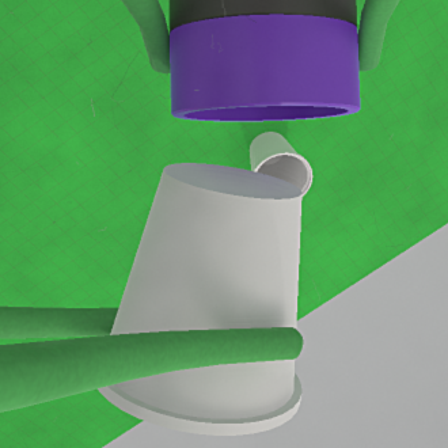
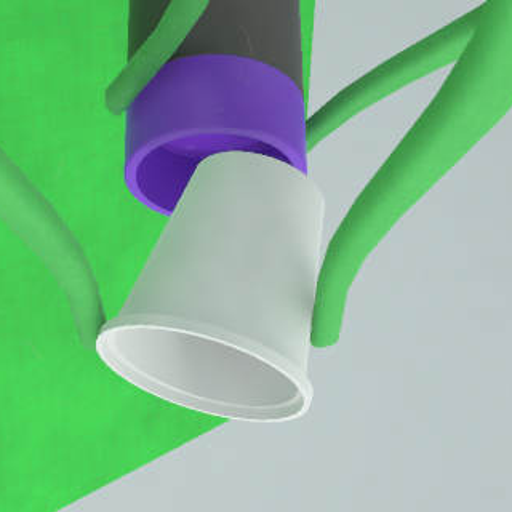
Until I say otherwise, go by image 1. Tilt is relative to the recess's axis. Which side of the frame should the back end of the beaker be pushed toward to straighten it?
Right

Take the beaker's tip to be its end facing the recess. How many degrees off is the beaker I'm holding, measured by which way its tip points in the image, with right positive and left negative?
12°

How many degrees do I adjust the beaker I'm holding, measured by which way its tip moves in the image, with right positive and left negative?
-12°

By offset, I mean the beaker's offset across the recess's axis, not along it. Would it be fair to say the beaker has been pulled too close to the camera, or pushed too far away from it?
pulled

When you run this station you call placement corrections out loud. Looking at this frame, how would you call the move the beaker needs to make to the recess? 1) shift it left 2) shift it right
2

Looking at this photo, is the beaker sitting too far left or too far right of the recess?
It's sitting too far left.

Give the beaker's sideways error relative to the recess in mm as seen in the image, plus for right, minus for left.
-6.3 mm

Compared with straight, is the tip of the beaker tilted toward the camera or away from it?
The tip is tilted 12° toward the camera.

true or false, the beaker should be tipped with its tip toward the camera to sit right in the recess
false
